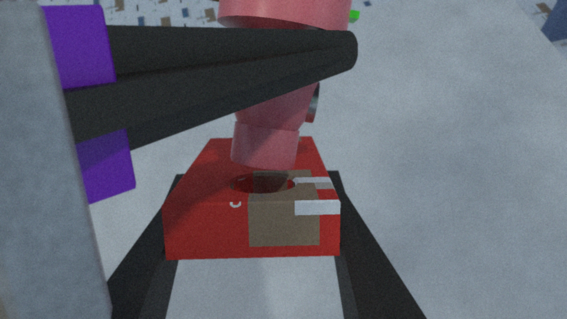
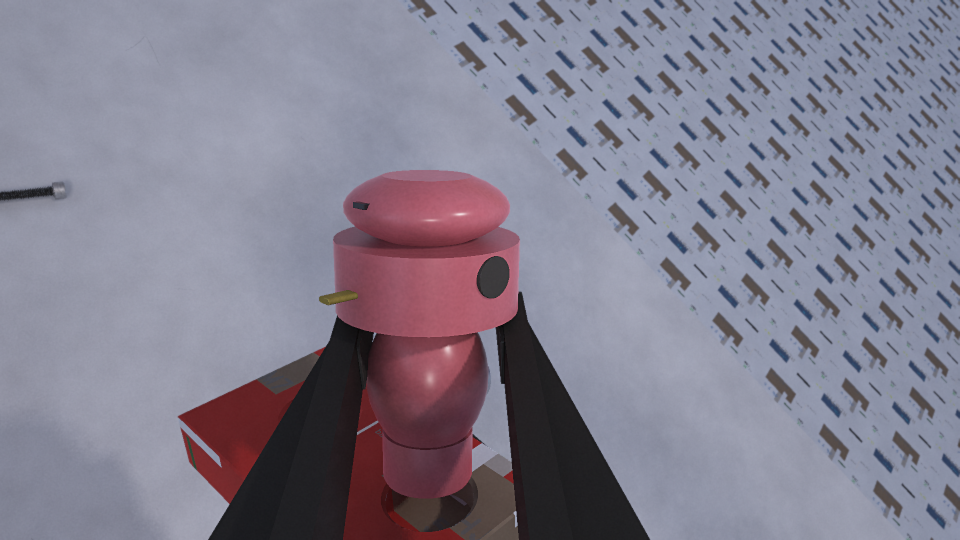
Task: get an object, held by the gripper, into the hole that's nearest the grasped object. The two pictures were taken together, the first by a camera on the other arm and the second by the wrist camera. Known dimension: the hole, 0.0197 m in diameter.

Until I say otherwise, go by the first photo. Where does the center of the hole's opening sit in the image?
(262, 182)

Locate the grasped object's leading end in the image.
(262, 163)

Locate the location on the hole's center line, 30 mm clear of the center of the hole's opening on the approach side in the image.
(259, 81)

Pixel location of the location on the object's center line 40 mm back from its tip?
(282, 26)

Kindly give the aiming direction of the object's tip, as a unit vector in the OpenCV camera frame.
[-0.15, 0.98, 0.13]

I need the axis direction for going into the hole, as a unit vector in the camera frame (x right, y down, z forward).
[0.02, 0.97, 0.25]

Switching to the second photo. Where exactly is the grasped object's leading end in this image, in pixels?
(427, 475)

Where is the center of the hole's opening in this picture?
(429, 495)

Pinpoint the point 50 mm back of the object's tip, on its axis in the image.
(427, 252)

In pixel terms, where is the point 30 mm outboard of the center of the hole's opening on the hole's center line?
(421, 383)

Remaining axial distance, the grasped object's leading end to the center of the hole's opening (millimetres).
6 mm

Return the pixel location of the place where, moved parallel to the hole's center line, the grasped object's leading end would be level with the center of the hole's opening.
(429, 494)

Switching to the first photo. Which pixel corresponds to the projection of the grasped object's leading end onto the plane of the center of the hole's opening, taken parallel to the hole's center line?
(262, 181)

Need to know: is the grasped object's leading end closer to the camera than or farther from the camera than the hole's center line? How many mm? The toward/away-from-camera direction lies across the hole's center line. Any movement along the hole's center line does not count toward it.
0 mm

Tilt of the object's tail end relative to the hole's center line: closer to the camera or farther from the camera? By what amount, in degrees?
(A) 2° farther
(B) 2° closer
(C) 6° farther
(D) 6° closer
C

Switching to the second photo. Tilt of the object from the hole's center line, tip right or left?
left

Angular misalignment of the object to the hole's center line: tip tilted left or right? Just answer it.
left
